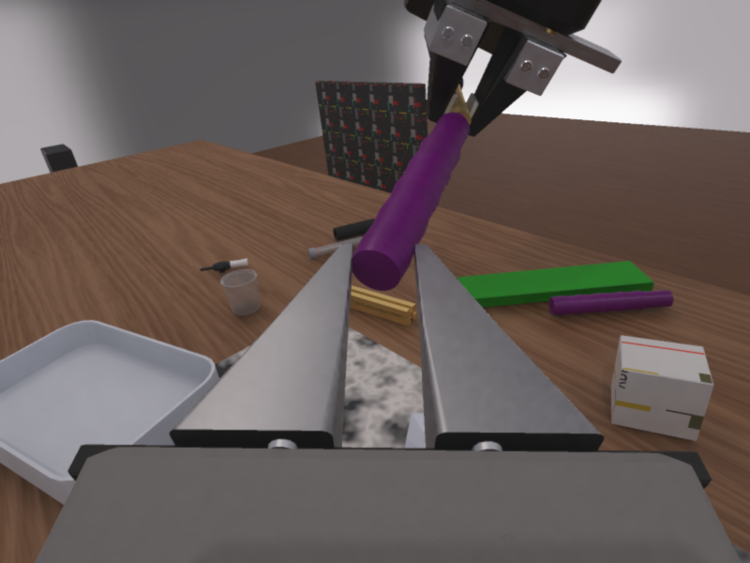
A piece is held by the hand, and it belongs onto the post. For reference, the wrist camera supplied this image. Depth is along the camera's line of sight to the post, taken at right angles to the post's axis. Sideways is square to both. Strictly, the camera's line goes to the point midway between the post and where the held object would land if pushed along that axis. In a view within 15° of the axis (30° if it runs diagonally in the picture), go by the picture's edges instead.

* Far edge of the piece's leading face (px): (457, 143)
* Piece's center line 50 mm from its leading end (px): (421, 187)
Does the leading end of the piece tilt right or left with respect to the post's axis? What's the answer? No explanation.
Right
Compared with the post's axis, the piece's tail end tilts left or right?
Left
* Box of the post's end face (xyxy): [451, 111, 471, 130]
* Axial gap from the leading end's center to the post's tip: 5.2 mm
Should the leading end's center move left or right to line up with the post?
Right
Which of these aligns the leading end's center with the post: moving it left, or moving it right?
Right
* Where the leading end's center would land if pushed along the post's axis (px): (451, 122)
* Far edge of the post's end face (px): (463, 129)
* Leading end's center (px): (453, 128)
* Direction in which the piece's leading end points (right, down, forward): [0.35, -0.64, 0.68]
